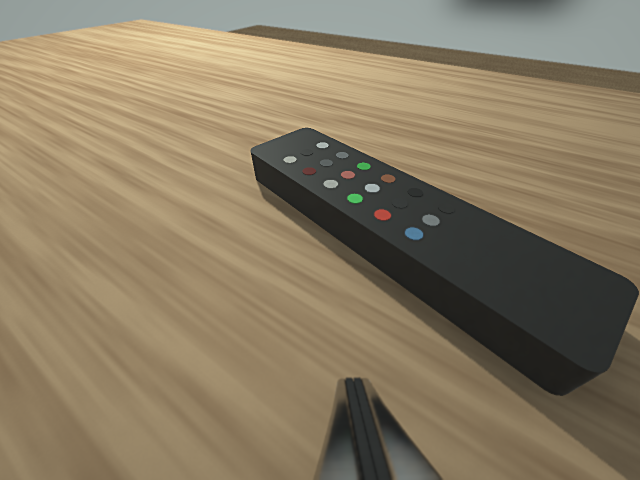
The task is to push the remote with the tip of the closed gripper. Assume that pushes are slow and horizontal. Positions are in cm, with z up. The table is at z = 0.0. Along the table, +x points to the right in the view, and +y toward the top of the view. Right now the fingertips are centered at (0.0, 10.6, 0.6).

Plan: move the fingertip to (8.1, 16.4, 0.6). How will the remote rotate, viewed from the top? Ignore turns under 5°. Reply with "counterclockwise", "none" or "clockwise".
counterclockwise
